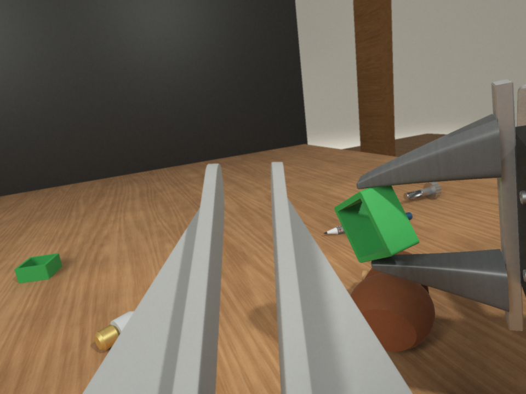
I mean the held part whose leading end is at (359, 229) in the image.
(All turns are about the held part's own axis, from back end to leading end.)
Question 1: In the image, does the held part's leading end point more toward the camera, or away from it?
Toward
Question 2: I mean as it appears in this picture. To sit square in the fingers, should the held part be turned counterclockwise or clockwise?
Clockwise
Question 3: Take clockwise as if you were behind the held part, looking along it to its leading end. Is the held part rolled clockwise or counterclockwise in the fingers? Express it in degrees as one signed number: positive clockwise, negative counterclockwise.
29
